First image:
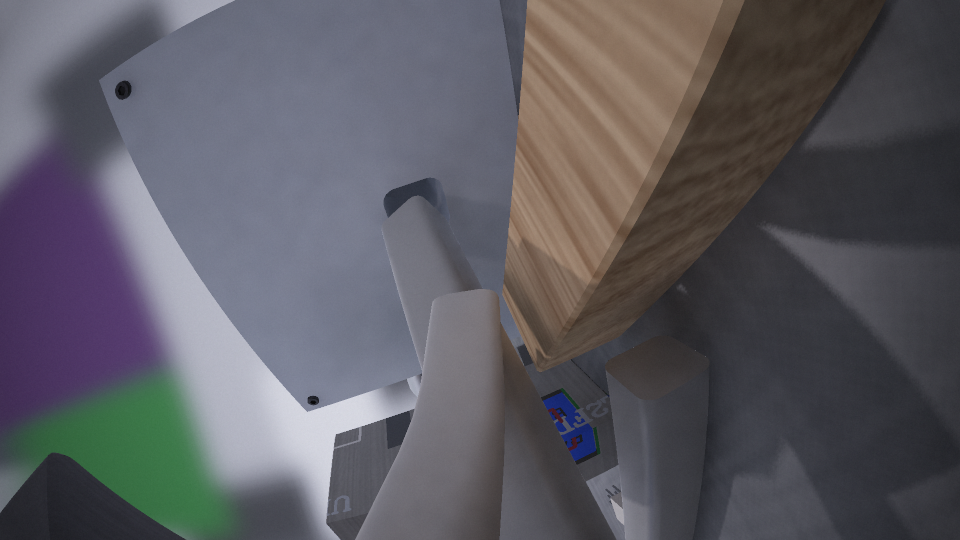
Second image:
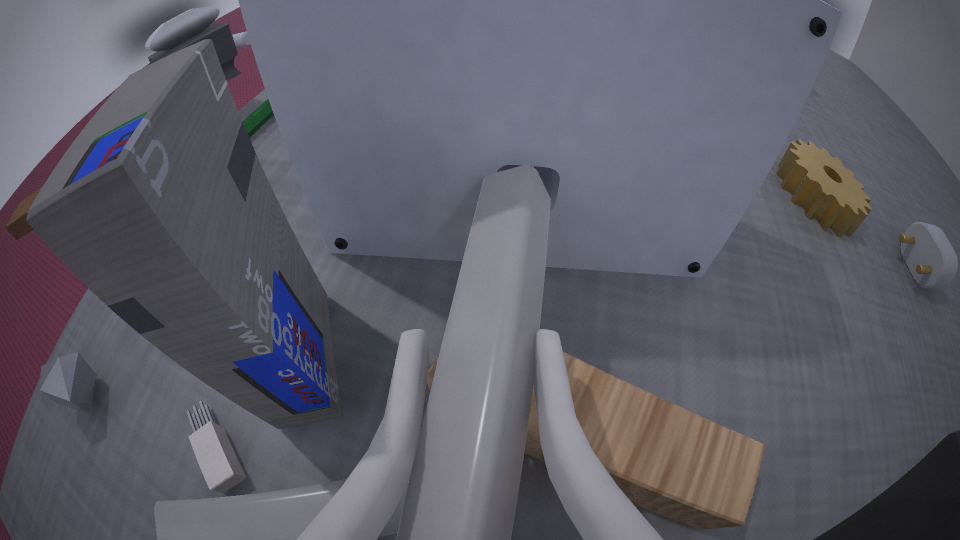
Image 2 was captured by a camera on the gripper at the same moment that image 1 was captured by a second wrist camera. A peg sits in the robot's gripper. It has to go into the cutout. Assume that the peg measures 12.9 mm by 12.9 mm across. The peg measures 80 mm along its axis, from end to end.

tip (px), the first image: x=414, y=225
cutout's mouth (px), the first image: x=417, y=210
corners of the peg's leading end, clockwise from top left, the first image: x=376, y=228, x=417, y=191, x=451, y=223, x=412, y=256
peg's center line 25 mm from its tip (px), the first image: x=443, y=296
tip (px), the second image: x=517, y=191
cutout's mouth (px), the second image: x=526, y=190
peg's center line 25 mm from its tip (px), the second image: x=502, y=281
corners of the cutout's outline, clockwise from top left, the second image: x=496, y=163, x=562, y=168, x=553, y=214, x=494, y=210
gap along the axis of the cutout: 3 mm
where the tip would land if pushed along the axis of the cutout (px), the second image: x=517, y=183
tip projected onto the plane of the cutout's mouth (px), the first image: x=412, y=220
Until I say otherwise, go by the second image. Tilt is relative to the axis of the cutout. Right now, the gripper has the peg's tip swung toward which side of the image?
Right
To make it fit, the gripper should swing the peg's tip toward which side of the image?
Left
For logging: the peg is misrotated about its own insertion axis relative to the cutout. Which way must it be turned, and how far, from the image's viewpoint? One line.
clockwise 27 degrees
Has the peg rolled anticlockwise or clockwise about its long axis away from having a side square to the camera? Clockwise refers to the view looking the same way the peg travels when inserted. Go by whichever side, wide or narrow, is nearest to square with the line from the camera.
anticlockwise
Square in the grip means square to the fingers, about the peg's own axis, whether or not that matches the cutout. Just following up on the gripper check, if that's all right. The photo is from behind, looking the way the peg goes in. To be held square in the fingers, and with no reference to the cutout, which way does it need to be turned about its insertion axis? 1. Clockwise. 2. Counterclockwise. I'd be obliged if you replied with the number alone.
1
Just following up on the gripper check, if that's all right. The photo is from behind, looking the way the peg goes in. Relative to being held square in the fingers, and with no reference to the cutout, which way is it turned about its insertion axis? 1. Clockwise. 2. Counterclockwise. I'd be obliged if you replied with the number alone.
2
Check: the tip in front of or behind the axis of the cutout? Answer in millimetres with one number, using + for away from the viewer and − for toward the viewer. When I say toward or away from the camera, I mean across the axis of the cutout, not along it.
-2
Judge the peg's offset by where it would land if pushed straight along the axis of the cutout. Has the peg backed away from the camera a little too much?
No
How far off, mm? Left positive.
2 mm
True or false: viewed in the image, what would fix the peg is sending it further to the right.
True
